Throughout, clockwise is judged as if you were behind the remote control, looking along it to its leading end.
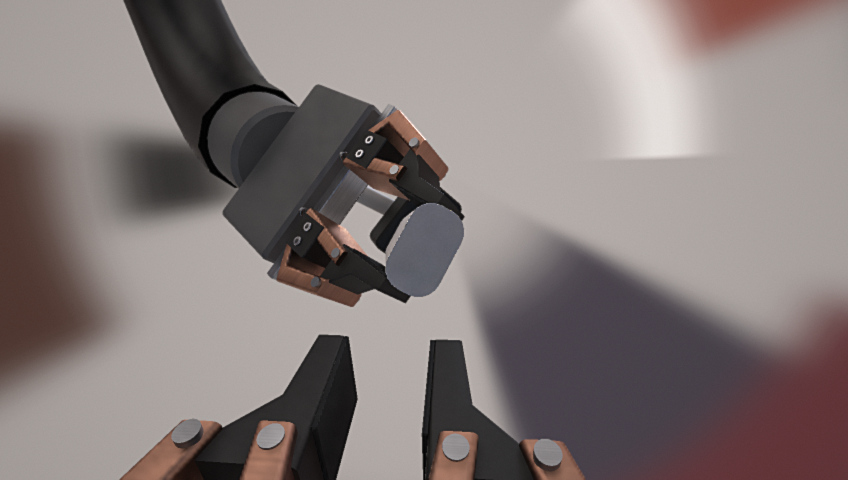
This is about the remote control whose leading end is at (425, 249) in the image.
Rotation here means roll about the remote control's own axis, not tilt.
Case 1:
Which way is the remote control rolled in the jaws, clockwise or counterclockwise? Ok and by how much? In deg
clockwise, 6°

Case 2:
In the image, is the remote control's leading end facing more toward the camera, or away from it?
toward
